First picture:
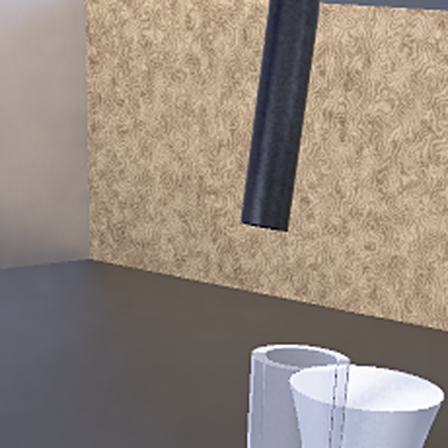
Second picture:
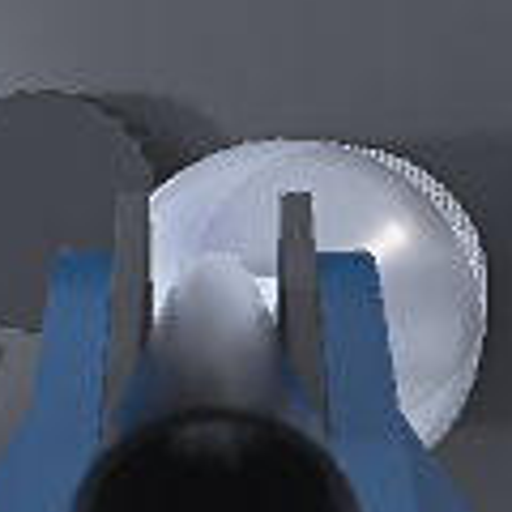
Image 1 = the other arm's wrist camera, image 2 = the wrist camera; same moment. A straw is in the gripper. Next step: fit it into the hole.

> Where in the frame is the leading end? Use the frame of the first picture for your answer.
[264, 227]
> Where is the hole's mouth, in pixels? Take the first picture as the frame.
[301, 357]
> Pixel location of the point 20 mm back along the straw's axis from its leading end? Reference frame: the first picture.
[282, 95]
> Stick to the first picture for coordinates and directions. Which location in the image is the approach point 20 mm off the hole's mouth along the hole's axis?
[310, 230]
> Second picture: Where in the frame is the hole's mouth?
[225, 369]
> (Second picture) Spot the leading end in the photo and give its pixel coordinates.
[214, 293]
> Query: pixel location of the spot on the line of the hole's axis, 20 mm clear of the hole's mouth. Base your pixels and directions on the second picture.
[187, 395]
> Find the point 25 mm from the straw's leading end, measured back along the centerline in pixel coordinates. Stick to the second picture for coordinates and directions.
[214, 314]
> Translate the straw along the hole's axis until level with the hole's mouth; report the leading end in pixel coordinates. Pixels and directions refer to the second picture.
[247, 279]
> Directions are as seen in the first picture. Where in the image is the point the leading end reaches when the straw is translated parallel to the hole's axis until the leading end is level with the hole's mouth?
[257, 343]
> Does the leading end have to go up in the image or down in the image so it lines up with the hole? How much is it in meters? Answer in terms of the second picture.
0.0098 m down
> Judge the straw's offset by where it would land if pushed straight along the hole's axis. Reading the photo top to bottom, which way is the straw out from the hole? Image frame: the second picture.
Toward the top
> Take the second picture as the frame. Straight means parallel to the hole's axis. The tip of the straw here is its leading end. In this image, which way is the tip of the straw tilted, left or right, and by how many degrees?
Left, 10.3 degrees
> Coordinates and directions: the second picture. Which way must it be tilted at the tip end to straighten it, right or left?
right
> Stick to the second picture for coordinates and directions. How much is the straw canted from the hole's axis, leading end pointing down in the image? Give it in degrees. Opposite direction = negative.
0.7
